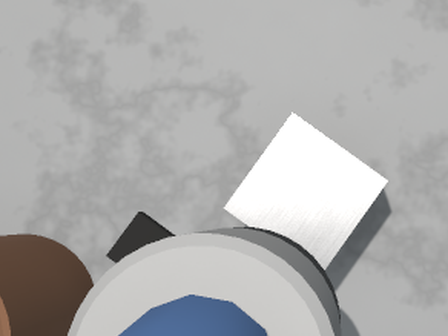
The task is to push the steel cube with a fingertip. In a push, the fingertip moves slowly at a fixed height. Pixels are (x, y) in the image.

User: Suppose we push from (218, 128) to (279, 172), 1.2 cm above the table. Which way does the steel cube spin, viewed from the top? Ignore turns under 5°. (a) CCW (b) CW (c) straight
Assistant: c

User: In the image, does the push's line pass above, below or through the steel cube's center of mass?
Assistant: Through it

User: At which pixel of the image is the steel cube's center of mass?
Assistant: (309, 195)
